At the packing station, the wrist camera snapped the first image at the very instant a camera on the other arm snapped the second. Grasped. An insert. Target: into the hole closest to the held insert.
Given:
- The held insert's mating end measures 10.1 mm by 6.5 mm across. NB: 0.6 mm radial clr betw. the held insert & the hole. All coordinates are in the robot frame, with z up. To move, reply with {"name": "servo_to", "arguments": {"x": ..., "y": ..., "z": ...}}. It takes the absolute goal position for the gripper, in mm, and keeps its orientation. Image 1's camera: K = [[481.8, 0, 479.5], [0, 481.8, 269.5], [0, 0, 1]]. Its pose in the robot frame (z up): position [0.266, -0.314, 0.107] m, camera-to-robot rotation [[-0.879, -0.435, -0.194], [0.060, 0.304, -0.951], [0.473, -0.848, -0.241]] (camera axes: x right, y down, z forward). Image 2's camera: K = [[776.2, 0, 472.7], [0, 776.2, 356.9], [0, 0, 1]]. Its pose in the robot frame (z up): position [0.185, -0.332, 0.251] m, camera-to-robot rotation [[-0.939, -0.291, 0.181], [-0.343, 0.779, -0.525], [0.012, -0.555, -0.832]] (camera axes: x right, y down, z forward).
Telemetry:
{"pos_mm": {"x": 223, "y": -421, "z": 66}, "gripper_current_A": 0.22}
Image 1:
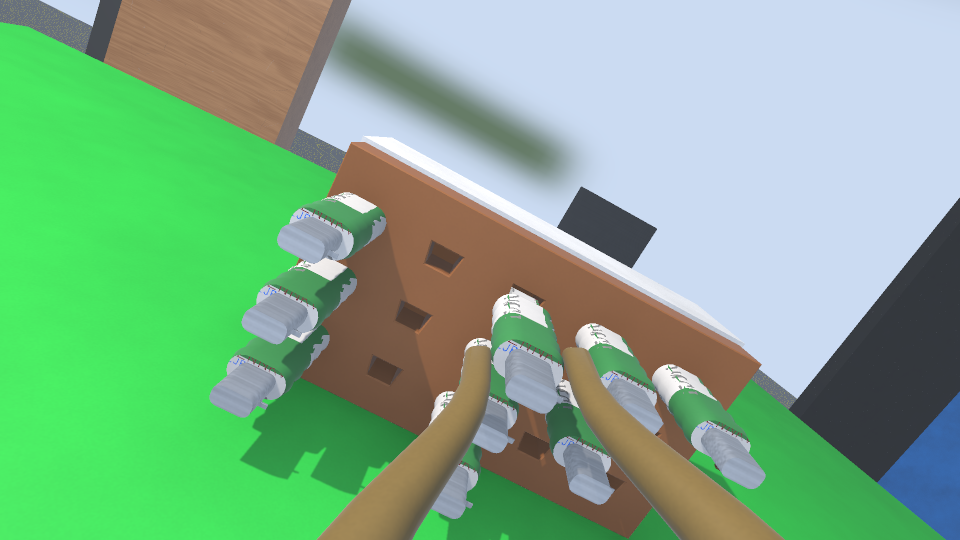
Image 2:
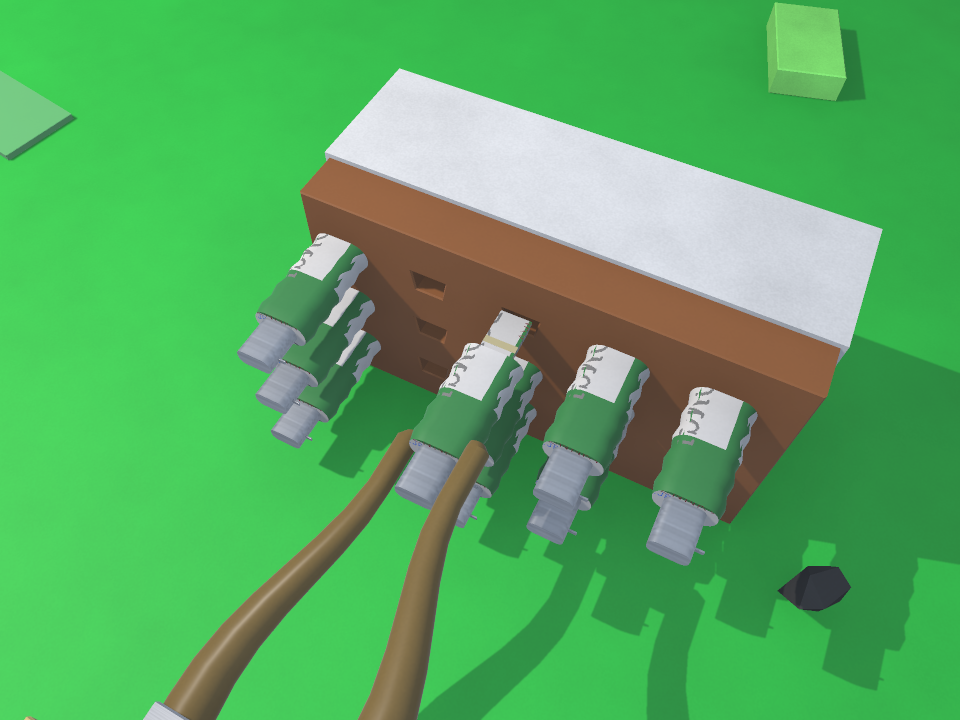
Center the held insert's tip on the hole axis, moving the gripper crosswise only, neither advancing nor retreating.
{"name": "servo_to", "arguments": {"x": 222, "y": -421, "z": 66}}
